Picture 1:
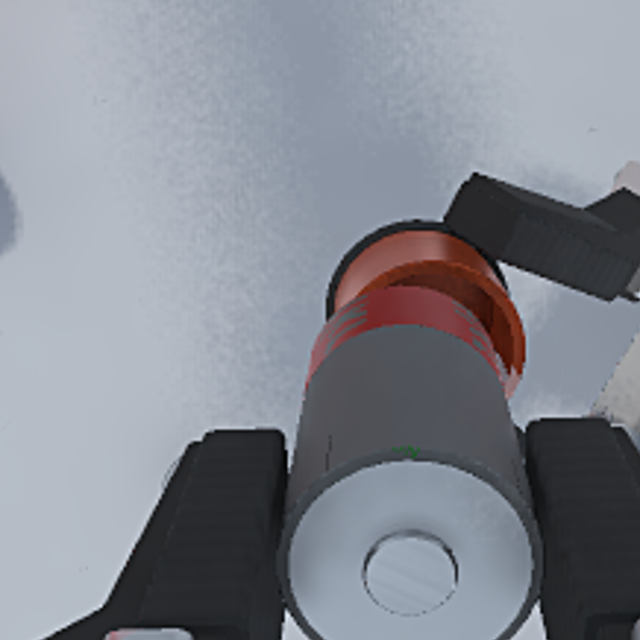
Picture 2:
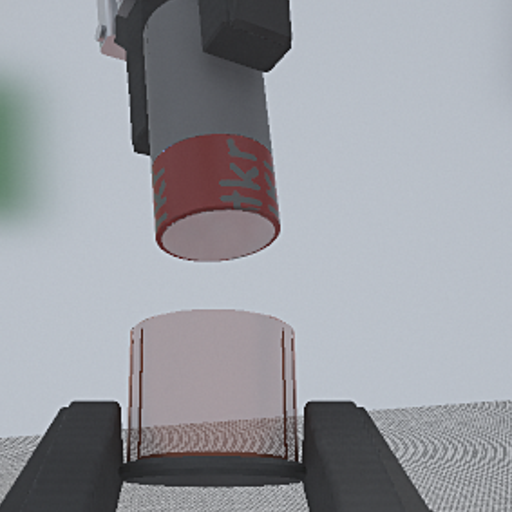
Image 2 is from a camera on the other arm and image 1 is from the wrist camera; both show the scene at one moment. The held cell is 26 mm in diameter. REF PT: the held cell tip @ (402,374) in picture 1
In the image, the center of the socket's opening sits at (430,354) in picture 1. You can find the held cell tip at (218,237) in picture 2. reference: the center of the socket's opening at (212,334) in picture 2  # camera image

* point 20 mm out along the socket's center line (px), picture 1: (443,396)
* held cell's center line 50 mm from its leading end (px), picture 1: (410,569)
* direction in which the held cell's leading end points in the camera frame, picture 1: [0.01, -0.37, 0.93]
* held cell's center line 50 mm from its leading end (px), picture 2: (200,35)
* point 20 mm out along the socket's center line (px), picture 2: (212,235)
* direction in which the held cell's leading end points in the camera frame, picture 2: [0.07, 0.96, -0.26]
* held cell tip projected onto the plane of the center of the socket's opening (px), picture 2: (218,344)
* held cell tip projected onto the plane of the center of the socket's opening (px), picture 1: (393,327)
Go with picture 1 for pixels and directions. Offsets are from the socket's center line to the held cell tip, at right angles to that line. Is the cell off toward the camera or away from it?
toward
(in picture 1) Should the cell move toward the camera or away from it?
away
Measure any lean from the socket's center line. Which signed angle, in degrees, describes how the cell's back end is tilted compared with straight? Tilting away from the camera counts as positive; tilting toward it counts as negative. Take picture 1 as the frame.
+3°
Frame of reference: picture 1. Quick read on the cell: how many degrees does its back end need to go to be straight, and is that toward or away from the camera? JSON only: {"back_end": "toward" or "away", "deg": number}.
{"back_end": "toward", "deg": 3}
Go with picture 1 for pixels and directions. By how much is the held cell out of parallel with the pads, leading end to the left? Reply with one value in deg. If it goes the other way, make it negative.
0
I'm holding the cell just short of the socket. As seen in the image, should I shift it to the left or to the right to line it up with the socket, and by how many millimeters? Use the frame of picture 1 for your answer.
To the right, 4.7 mm
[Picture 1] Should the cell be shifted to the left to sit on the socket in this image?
No
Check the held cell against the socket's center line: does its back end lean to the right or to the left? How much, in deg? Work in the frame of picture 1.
left, 4°
